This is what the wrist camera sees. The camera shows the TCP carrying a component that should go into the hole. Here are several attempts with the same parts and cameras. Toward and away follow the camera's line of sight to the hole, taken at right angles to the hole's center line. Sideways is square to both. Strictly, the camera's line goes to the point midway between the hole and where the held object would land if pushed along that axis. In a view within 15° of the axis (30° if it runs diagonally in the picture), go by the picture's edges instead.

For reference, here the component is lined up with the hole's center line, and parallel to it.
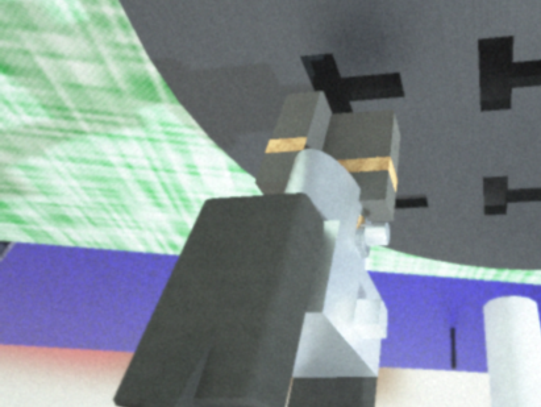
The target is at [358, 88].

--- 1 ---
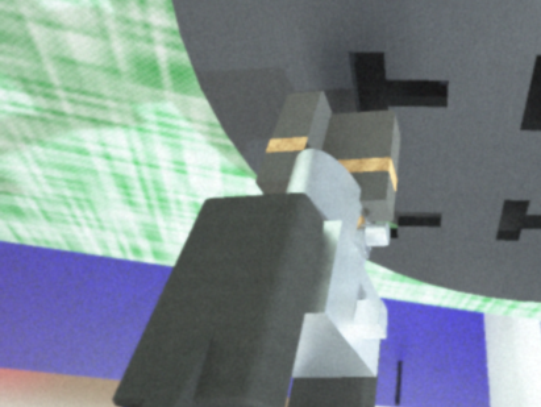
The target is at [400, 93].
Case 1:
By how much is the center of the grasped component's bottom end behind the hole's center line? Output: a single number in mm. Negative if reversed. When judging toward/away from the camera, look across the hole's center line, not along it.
6
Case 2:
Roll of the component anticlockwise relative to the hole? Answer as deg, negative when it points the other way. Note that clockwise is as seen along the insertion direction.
6.5

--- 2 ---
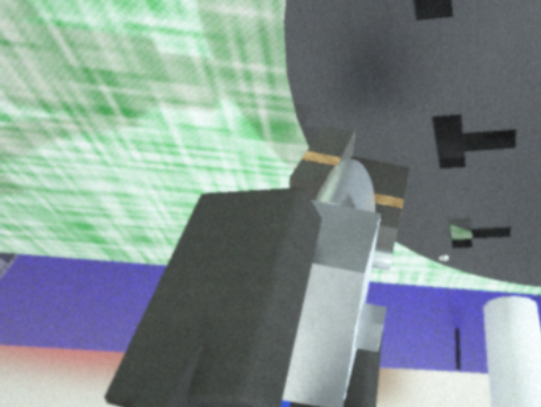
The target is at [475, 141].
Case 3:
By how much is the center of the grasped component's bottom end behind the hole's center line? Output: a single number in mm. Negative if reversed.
-4
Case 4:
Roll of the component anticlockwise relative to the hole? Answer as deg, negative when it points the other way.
-17.2

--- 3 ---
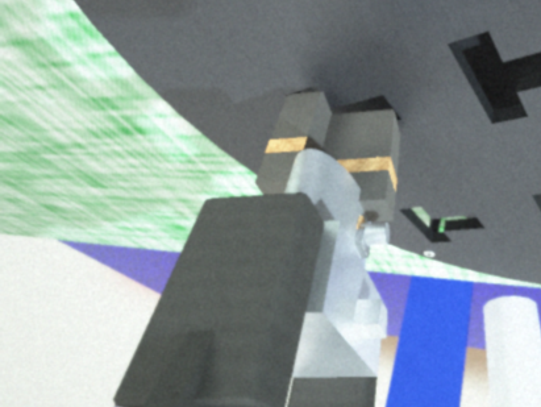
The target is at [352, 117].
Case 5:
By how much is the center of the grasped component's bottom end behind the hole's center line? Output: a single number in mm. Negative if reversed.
0
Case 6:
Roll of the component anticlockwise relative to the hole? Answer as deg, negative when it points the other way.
-20.6

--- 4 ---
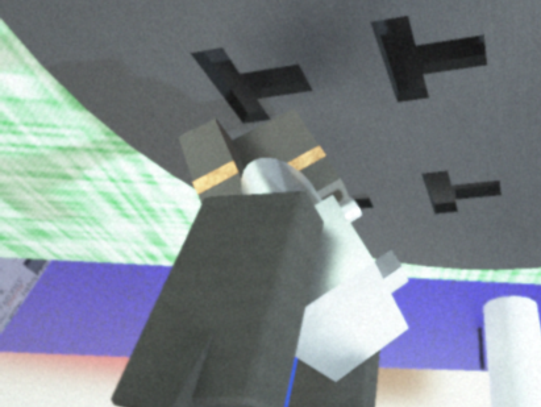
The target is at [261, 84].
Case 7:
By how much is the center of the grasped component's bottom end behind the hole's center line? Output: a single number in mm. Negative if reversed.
4
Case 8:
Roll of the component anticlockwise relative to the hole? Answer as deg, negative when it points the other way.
-4.1

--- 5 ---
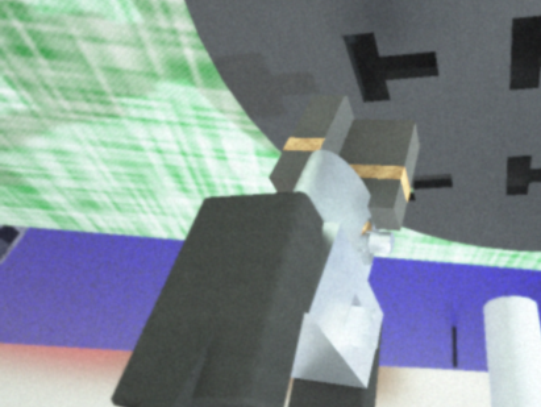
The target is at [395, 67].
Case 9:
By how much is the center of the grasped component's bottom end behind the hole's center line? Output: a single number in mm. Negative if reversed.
3
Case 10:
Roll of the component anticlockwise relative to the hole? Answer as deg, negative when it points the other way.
0.0

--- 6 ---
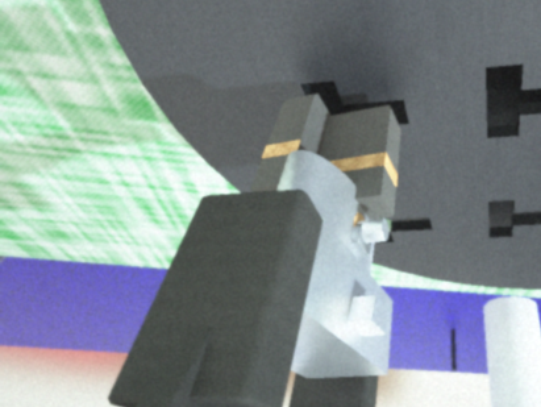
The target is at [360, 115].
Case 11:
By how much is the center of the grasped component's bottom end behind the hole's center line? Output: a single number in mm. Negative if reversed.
-2
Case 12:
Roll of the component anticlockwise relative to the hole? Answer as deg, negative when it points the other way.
7.6

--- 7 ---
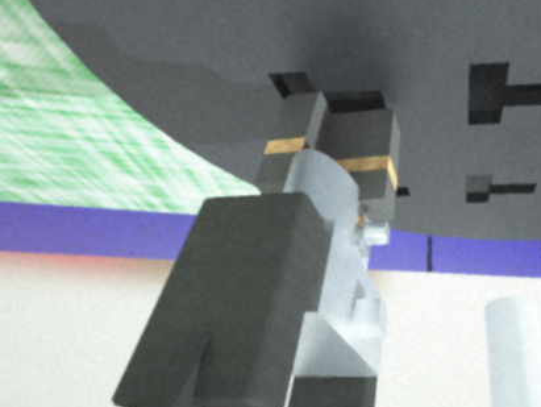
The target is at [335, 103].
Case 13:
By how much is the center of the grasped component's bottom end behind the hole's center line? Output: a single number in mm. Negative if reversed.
3
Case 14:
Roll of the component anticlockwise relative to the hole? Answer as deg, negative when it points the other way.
4.8
